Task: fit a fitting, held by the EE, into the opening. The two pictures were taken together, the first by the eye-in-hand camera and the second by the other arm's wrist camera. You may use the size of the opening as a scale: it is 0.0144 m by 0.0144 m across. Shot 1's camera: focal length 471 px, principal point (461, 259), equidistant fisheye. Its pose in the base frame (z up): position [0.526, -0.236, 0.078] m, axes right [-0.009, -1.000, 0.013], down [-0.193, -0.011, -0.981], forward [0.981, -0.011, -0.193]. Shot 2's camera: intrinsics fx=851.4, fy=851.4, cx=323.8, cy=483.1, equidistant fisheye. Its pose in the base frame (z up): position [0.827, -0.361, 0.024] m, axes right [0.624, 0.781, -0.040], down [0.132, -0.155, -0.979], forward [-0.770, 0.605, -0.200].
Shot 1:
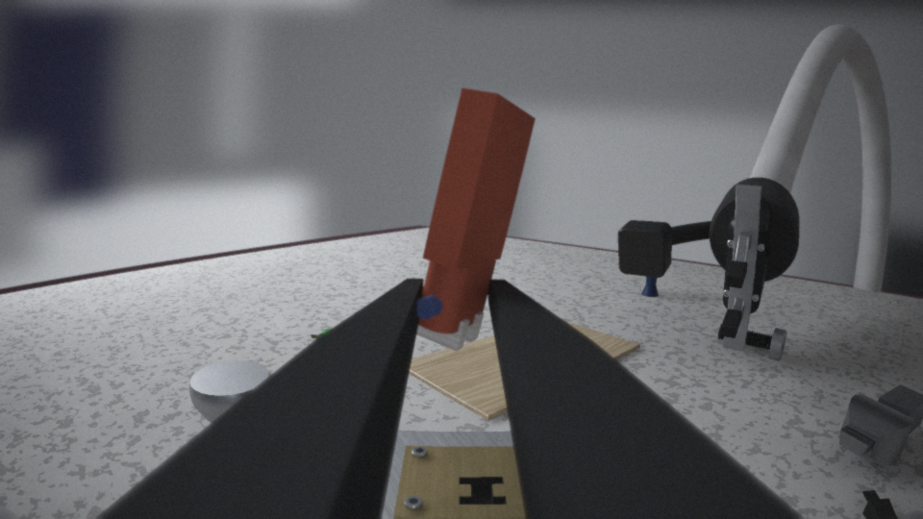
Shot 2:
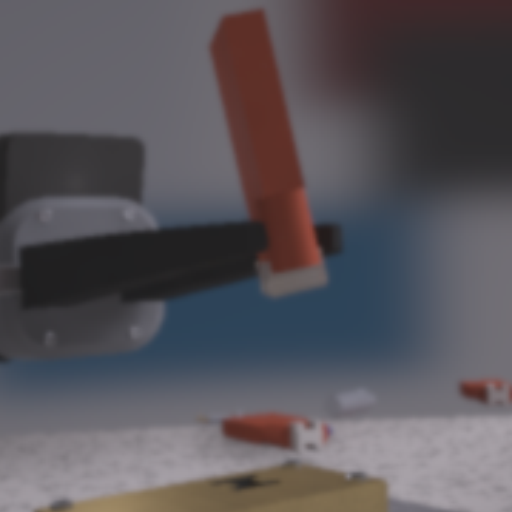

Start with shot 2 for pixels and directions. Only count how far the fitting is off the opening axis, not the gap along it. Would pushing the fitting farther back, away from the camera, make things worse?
No
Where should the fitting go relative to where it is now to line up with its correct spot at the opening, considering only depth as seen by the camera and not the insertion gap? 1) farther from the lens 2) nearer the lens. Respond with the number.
1
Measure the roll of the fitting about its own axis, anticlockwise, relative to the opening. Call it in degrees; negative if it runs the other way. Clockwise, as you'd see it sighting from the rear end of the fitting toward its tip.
-26
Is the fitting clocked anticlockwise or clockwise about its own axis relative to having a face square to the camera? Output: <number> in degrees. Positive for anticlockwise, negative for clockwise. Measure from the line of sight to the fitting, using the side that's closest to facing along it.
10
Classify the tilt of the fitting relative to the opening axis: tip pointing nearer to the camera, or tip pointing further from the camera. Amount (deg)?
Further, 7°
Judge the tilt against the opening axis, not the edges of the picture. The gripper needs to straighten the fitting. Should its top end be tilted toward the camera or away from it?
away
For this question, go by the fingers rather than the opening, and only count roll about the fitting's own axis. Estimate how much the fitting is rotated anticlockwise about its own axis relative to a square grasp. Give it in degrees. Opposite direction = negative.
-26
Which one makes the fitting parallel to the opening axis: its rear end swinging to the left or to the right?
Right
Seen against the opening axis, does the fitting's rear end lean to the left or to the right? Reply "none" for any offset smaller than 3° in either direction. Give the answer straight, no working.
Left
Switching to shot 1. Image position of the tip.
(446, 337)
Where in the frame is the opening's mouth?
(481, 490)
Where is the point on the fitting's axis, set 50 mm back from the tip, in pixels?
(487, 167)
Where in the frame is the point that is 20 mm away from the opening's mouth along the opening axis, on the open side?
(484, 438)
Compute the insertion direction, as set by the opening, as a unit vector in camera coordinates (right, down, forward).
[-0.01, 0.98, 0.19]
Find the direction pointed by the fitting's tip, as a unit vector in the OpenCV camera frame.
[-0.23, 0.95, 0.20]
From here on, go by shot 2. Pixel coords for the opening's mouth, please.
(244, 482)
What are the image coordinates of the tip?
(295, 289)
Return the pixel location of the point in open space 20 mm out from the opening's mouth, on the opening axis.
(240, 405)
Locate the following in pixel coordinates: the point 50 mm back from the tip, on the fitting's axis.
(250, 96)
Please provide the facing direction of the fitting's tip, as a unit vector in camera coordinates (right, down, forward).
[0.22, 0.92, 0.32]
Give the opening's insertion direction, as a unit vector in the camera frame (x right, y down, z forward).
[0.04, 0.98, 0.20]
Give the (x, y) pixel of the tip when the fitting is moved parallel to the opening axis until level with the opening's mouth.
(303, 480)
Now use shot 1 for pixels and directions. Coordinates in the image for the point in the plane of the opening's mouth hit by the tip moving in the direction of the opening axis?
(446, 471)
